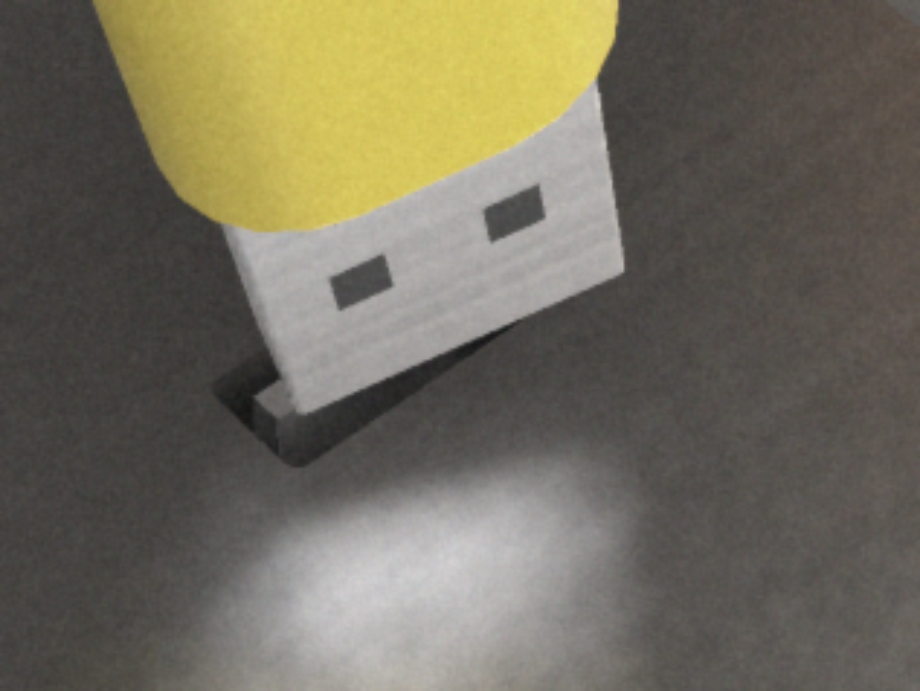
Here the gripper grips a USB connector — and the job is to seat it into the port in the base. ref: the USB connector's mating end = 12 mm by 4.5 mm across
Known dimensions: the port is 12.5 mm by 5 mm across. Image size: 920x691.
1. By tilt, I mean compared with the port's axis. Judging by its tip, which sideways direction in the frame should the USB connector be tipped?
Left
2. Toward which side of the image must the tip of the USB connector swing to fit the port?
Left
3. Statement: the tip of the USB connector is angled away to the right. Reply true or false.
true
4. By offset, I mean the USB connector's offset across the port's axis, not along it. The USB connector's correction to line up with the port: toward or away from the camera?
Away
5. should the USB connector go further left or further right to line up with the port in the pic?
further left
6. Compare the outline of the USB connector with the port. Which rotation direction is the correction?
Counterclockwise
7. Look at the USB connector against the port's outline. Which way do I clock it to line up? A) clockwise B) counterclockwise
B
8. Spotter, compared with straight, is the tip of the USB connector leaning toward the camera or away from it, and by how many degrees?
Away from the camera, 7.6°
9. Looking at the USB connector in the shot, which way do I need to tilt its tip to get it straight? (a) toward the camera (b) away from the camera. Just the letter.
a
